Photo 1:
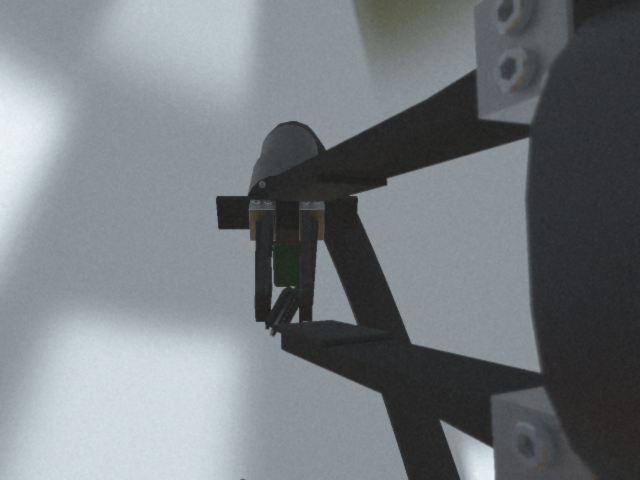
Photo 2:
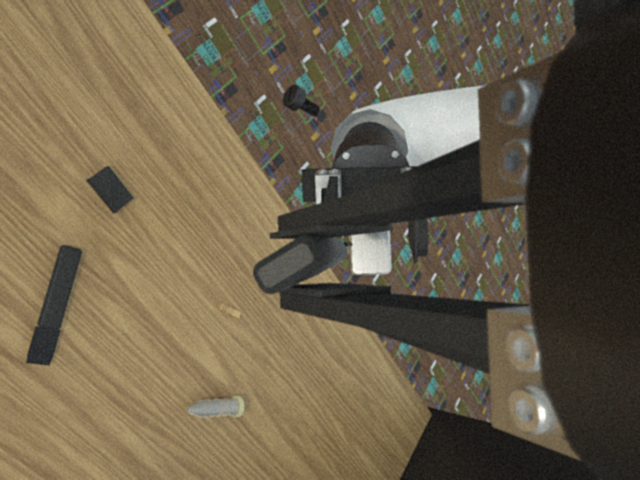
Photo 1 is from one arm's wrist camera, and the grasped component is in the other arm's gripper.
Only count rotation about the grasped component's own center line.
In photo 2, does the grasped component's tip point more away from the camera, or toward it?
away
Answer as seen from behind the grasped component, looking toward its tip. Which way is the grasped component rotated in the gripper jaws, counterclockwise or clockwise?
counterclockwise
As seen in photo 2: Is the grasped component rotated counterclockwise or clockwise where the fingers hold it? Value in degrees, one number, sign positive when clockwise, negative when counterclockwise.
-29.2
